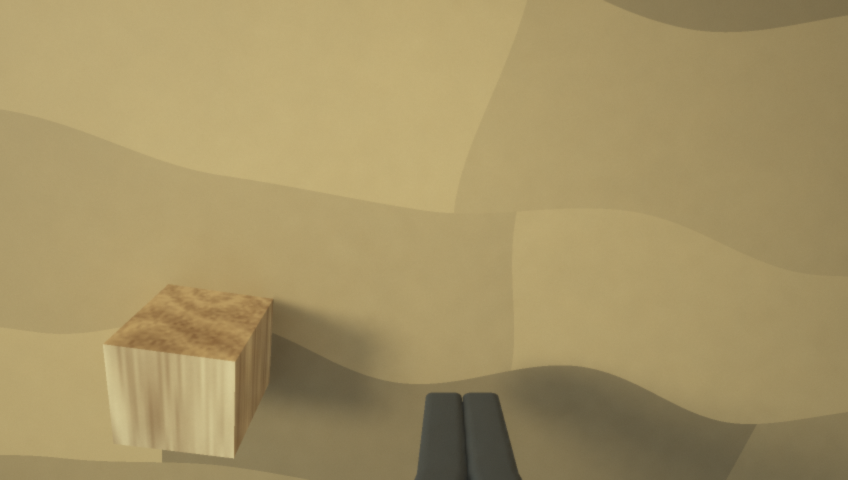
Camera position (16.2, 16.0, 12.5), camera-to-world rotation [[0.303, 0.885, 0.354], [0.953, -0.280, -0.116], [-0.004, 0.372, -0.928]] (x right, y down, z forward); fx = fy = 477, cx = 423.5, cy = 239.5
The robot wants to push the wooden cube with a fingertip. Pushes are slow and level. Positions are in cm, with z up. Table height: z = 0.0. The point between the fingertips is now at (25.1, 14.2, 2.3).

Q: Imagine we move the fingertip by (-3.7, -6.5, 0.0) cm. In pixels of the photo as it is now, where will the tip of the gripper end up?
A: (175, 361)

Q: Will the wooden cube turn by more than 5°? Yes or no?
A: Yes

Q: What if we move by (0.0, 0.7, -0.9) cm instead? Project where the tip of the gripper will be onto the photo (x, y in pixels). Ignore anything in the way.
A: (482, 382)

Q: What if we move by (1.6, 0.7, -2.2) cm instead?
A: (489, 396)

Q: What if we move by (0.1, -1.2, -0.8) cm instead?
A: (419, 405)
